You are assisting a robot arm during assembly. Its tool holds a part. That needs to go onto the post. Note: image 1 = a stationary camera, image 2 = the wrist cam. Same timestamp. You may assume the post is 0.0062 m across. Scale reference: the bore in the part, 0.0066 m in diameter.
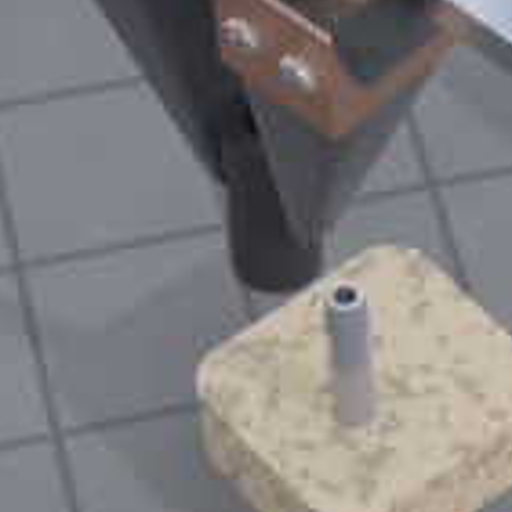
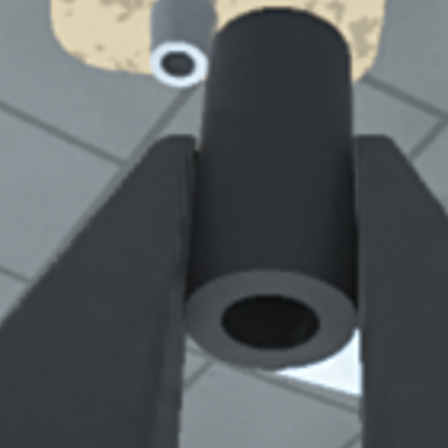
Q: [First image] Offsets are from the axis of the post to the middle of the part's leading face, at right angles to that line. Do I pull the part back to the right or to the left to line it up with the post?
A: right
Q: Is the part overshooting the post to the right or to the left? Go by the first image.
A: left
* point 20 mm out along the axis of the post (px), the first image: x=336, y=198
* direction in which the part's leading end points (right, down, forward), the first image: [-0.11, 0.57, 0.82]
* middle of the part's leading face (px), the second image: x=280, y=57
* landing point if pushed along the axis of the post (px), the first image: x=278, y=272
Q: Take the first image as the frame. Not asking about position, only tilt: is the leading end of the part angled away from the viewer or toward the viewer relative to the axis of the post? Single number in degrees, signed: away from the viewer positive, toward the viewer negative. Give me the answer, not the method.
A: -2
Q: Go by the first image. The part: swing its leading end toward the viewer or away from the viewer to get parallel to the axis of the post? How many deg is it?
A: away, 2°
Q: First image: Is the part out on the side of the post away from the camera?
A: Yes
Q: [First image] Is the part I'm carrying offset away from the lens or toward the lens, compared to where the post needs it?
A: It's offset away from the lens.
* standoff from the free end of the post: 2.7 mm
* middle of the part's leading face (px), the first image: x=277, y=260
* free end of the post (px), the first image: x=344, y=295
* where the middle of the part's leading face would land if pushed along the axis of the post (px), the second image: x=280, y=37
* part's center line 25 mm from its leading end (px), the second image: x=271, y=300
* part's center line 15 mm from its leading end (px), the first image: x=273, y=183
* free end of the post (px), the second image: x=178, y=64
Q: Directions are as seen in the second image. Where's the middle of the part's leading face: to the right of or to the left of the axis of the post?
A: right
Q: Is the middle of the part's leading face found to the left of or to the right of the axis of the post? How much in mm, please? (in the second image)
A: right, 8.4 mm
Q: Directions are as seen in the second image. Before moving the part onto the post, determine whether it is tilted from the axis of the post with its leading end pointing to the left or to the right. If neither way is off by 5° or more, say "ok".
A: ok
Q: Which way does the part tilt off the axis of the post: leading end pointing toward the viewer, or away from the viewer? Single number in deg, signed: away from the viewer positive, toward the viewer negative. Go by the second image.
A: -3
